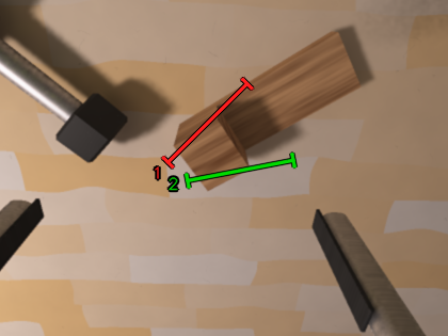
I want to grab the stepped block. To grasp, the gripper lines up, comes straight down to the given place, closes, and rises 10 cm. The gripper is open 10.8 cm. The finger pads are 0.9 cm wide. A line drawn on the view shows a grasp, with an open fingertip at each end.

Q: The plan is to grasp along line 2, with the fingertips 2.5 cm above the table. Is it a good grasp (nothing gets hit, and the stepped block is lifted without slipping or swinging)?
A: No
